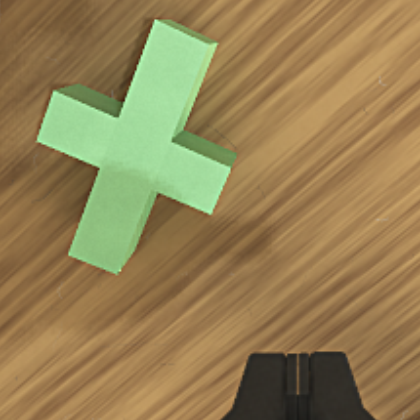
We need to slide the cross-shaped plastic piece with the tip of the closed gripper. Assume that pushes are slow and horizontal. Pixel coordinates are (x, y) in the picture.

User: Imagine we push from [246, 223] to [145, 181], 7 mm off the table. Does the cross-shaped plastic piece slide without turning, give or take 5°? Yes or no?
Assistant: No
